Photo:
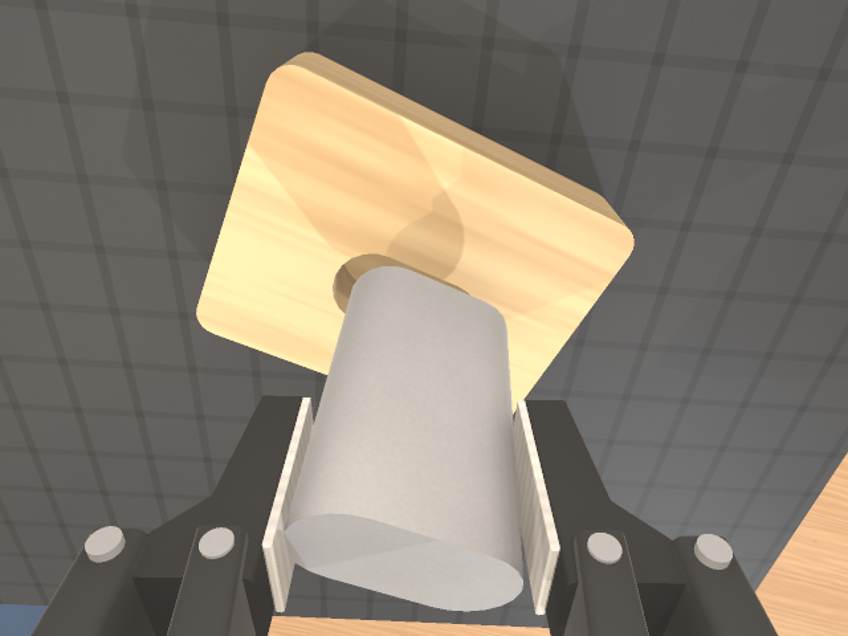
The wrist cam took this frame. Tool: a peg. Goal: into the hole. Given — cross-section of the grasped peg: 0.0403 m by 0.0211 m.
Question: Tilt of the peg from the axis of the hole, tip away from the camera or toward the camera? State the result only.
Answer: toward
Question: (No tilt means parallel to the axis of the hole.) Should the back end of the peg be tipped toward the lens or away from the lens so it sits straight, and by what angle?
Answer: Toward the lens, 8°
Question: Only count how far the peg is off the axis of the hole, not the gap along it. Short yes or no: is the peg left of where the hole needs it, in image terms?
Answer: No
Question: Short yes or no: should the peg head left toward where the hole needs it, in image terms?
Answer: Yes
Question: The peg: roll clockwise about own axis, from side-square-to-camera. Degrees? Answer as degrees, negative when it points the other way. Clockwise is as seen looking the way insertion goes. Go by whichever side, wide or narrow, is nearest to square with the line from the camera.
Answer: 21
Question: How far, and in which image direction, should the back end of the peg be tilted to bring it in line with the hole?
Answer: 4° to the right
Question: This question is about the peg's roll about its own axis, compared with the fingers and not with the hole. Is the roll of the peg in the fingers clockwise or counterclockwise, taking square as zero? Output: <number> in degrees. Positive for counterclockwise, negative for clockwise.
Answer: -24
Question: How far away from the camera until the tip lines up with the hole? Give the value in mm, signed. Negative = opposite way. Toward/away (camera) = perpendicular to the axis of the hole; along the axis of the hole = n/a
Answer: 4
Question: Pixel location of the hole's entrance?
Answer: [406, 304]
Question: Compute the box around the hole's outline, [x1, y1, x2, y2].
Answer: [333, 254, 478, 350]
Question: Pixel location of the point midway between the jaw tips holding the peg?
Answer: [413, 430]
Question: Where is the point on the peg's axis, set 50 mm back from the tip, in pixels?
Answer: [411, 496]
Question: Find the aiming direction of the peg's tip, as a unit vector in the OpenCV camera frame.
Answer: [0.07, -0.64, 0.77]
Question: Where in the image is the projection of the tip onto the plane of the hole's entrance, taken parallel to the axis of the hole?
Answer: [429, 292]
